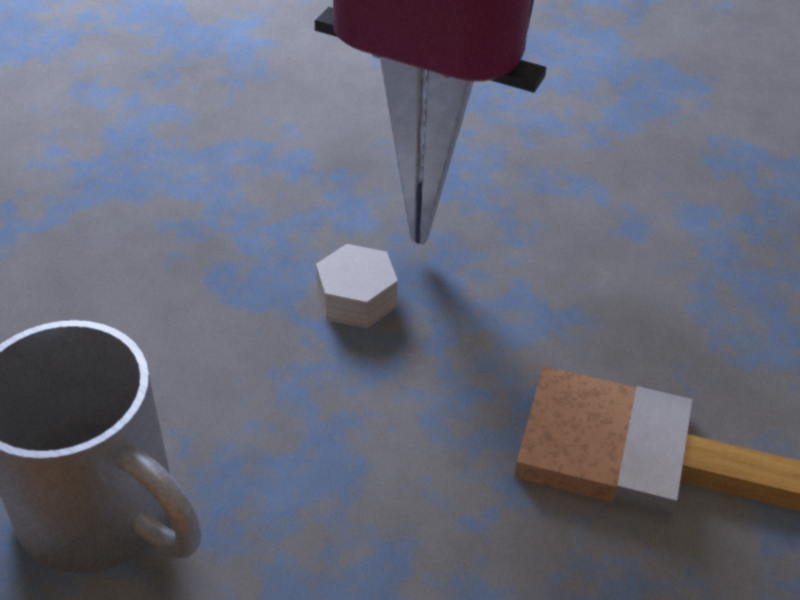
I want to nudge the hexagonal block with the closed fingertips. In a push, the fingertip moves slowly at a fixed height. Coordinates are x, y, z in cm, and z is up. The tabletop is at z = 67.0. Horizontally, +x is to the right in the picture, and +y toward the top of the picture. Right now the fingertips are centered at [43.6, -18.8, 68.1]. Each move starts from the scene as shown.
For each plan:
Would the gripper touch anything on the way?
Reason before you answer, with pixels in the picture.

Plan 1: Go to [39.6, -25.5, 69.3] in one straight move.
Path of the gripper's tip: [419, 240] to [338, 315]
Height above the table: 1.1 cm to 2.3 cm
After 2.4 cm, a finger hits the hexagonal block at [387, 254].
Answer: Yes.

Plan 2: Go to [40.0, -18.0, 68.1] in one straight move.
Path of the gripper's tip: [419, 240] to [352, 230]
Height above the table: 1.1 cm to 1.1 cm
Nothing is in the way.
Answer: No.

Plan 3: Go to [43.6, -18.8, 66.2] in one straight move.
Path of the gripper's tip: [419, 240] to [418, 265]
Height above the table: 1.1 cm to -0.8 cm
After 1.1 cm, a finger hits the table at [421, 252].
Answer: Yes.

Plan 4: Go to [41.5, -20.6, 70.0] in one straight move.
Path of the gripper's tip: [419, 240] to [379, 237]
Height above the table: 1.1 cm to 3.0 cm
Nothing is in the way.
Answer: No.

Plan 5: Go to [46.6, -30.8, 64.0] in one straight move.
Path of the gripper's tip: [419, 240] to [481, 471]
Height above the table: 1.1 cm to -3.0 cm
After 3.4 cm, a finger hits the table at [437, 293].
Answer: Yes.
